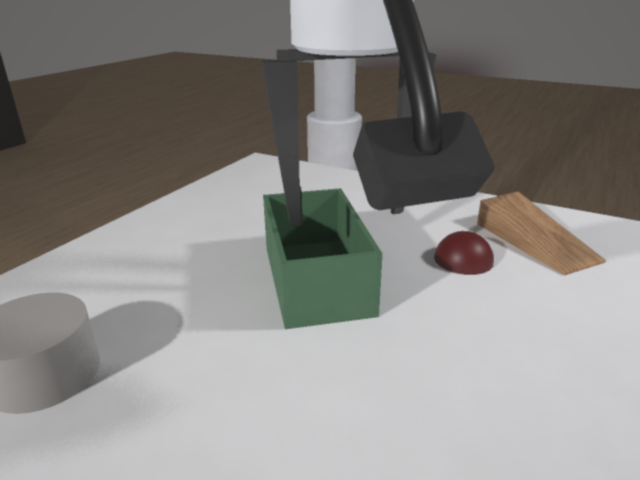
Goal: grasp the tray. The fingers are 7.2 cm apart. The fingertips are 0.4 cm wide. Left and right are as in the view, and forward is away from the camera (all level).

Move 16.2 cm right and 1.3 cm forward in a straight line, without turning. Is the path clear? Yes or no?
Yes
